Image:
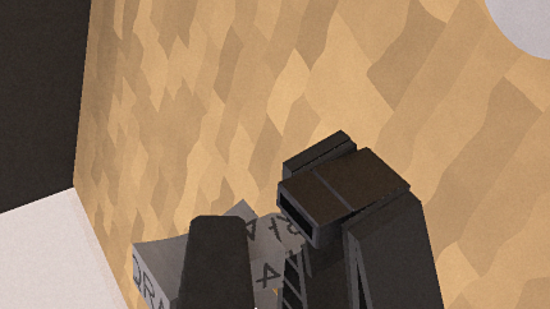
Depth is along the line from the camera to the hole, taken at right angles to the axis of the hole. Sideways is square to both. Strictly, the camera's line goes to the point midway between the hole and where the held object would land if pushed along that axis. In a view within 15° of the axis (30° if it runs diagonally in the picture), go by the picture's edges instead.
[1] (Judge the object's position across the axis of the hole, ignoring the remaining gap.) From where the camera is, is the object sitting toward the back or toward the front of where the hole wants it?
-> front
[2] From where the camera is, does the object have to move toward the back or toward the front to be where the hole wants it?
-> back
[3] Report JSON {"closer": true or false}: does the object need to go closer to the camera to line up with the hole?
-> {"closer": false}
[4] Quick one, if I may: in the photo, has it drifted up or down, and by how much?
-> Down, 2.0 mm
